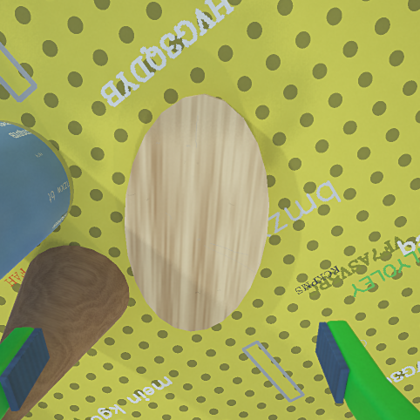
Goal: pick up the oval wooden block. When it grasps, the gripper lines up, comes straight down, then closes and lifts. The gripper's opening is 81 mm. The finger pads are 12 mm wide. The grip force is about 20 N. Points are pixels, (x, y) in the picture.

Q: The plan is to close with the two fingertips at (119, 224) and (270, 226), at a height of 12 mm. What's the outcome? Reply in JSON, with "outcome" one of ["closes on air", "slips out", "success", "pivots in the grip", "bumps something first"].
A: {"outcome": "success"}
